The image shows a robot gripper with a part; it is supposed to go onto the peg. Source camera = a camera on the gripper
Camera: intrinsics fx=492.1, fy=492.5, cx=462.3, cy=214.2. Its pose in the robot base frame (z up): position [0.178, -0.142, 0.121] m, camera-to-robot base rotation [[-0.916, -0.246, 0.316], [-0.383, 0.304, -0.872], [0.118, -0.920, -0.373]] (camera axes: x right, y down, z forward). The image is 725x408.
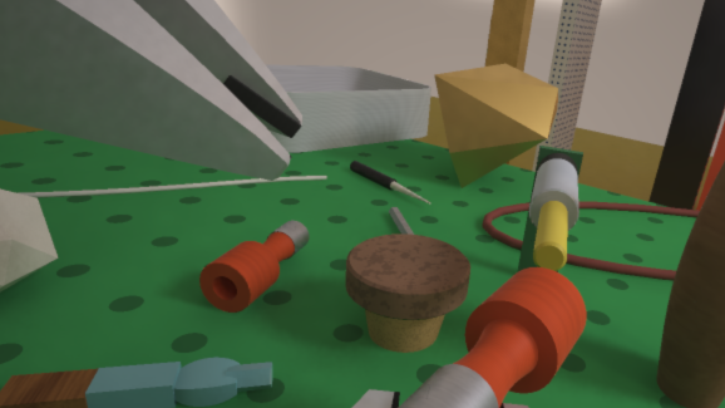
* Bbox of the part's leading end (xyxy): [504, 266, 586, 347]

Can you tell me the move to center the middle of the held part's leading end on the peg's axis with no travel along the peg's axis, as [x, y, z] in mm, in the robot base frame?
[0.0, 0.0, 3.8]

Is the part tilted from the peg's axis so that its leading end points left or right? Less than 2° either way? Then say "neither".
Right

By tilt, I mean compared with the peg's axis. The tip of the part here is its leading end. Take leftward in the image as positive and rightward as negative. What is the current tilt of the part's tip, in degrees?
-18°

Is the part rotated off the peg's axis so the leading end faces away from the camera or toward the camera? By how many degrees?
3° away
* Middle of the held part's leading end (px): (543, 307)

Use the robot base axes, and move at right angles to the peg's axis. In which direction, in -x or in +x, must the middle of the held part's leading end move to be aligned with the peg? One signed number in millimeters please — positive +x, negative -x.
0.0
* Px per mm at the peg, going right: 3.8
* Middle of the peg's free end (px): (549, 258)
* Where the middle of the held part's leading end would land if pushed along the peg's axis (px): (547, 270)
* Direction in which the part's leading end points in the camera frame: [0.50, -0.26, 0.83]
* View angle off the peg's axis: 25°
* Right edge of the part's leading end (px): (586, 320)
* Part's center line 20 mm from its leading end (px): (508, 348)

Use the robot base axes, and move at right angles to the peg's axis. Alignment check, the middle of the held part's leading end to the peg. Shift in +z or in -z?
+z

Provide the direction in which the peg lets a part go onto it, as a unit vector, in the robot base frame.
[0.19, -0.98, 0.00]

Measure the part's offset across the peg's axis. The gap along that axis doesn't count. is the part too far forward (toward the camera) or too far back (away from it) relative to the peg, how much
too far back, 3.8 mm

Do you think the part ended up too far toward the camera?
No
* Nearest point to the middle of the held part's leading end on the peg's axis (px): (546, 294)
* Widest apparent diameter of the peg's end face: 28 px
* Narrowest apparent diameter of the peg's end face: 25 px
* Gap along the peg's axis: 19.6 mm
